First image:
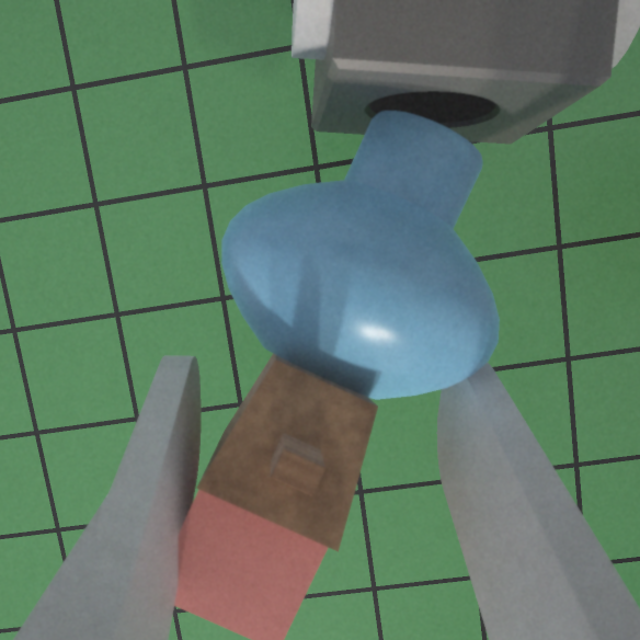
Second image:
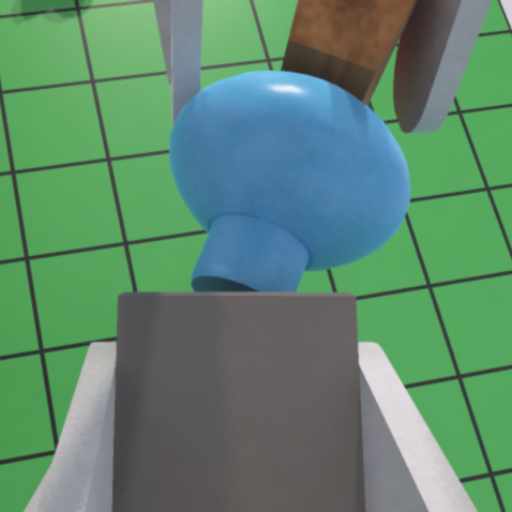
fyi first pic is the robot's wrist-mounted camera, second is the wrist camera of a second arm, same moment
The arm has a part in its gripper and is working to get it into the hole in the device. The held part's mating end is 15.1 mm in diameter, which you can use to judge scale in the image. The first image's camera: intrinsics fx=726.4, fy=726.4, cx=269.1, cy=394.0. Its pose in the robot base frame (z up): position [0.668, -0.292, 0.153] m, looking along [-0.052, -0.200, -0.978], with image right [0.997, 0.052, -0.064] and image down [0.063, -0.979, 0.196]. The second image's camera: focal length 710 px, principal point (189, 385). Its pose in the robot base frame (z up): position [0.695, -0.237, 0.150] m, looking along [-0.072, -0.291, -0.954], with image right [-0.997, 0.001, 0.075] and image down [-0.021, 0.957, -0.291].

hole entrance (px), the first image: (431, 111)
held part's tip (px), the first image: (428, 139)
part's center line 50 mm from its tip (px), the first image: (263, 493)
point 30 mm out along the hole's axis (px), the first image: (412, 351)
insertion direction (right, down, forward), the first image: [0.06, -0.99, -0.11]
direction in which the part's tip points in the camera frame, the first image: [0.41, -0.90, -0.11]
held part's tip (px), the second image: (237, 300)
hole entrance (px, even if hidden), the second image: (236, 323)
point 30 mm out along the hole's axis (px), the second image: (235, 134)
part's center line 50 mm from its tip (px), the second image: (347, 23)
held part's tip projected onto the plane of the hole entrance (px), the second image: (237, 323)
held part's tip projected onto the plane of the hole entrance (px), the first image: (430, 111)

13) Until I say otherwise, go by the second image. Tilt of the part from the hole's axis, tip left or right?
left

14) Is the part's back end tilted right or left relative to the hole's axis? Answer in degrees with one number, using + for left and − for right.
-21
